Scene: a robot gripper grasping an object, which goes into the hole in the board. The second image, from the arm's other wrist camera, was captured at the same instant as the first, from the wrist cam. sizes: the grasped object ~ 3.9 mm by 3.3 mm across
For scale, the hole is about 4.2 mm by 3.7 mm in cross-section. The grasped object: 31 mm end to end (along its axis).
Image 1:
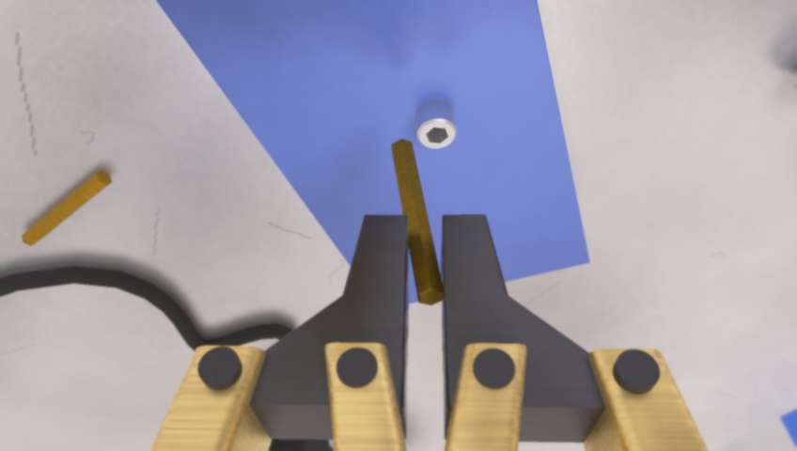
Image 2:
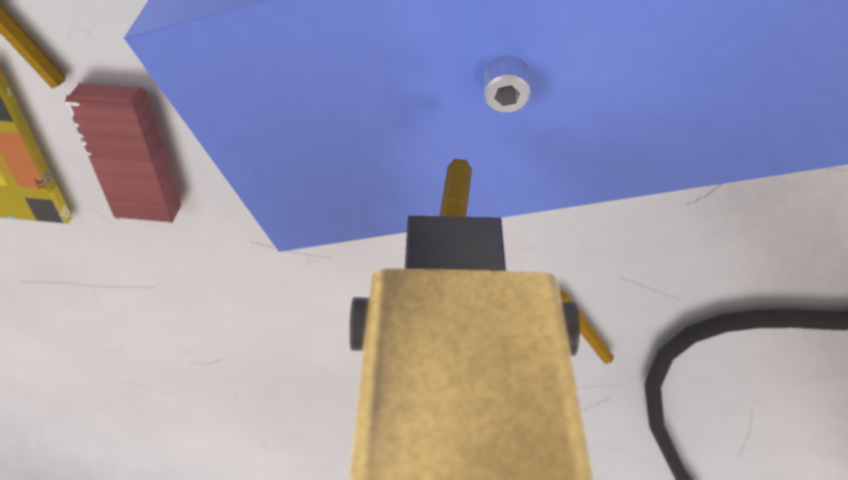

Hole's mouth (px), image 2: [507, 95]

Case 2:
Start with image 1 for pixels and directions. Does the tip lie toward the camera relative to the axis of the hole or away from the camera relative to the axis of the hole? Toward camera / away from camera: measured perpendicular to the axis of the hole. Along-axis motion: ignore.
Toward

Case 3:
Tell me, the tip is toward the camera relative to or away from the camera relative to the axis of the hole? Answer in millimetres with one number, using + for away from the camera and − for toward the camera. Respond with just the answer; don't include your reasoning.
-7.1
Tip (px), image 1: [401, 146]
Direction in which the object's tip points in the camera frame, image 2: [0.13, -0.70, 0.71]

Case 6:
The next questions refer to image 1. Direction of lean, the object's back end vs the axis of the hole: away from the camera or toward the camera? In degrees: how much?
3 deg toward

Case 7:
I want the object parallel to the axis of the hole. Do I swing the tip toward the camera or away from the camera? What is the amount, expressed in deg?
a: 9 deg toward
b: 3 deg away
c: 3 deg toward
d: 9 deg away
c
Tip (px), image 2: [459, 166]

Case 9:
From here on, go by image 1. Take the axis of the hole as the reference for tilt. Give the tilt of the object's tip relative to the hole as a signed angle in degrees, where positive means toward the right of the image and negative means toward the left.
-5°

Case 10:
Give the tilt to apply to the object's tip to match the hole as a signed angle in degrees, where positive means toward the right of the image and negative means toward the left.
+5°
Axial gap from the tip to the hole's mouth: 9.6 mm
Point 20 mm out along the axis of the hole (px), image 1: [447, 220]
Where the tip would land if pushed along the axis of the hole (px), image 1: [399, 108]

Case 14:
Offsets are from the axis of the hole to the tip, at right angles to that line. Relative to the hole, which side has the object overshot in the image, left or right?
Left
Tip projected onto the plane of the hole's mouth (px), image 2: [461, 126]

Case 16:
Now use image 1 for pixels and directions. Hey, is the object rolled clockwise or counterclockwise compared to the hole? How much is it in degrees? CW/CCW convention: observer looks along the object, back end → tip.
18 deg clockwise

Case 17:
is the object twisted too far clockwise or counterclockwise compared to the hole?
clockwise
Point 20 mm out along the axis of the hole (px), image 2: [509, 185]
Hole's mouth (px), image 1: [437, 135]
